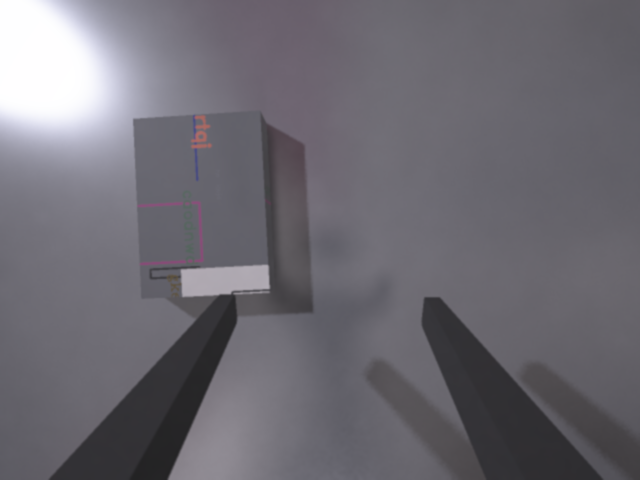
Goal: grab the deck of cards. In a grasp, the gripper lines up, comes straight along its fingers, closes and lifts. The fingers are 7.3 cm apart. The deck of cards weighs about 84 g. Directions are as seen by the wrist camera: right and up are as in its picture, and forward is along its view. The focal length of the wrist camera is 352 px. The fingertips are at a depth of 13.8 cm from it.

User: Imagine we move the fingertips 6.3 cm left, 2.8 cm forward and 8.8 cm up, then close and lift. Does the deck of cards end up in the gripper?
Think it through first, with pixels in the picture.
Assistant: Open fingertips: [118, 110] and [271, 110]
Their height above the table: 2.7 cm
Way in: clear.
Between the pads: nothing. They close 0.7 cm short of it.
Answer: No.
